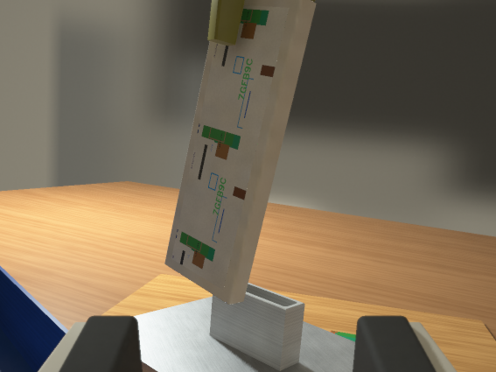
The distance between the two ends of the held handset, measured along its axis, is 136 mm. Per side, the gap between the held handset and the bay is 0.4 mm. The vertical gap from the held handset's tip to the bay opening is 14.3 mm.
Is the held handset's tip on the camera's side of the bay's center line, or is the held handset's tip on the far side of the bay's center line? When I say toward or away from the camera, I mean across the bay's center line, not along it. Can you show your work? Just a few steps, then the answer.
Tip at (202, 281), bay at (257, 291)
Gap along the axis ≈ 14.3 mm
Pushed straight in, it lands at (200, 308)
Its miss has a component of 21.5 px towards the camera
Scale that way ≈ 0.63 px/mm
Offset = 21.5 / 0.63 = 34.1 mm
Answer: camera's side
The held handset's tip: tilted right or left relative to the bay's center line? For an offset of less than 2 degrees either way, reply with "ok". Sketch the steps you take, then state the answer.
Tip at (202, 281)
50 mm back along its center line: (223, 185)
If it were straight, that would be at (209, 182)
The difference has a component of 15.0 px right
At about 2.08 px/mm, that's 15.0 / 2.08 = 7.2 mm
Its top leans asin(7.2 / 50) = 8° that way, so its tip points left
Answer: left
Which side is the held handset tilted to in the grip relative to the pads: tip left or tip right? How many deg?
0 degrees
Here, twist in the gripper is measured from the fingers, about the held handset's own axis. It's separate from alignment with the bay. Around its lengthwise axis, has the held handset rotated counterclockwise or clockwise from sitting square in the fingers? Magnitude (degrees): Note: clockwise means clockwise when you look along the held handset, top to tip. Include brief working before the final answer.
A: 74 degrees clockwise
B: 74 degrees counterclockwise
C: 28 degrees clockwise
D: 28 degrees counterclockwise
Across its tip, its midline runs from (171, 262) to (237, 303)
Square in the fingers, that would run from (191, 262) to (215, 304)
So it's rolled about 28° counterclockwise
Answer: D
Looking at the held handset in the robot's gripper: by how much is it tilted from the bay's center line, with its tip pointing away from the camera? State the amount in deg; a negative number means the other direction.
3
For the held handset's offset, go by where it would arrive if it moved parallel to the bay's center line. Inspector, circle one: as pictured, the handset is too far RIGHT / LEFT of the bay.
Left
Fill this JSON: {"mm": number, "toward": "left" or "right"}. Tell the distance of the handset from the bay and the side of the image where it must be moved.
{"mm": 29.8, "toward": "right"}
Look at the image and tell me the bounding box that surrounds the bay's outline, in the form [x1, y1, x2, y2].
[219, 278, 298, 307]
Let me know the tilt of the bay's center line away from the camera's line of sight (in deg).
72
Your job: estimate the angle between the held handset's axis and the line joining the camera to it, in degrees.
69
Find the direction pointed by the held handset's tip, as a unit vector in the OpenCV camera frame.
[-0.22, 0.95, 0.21]
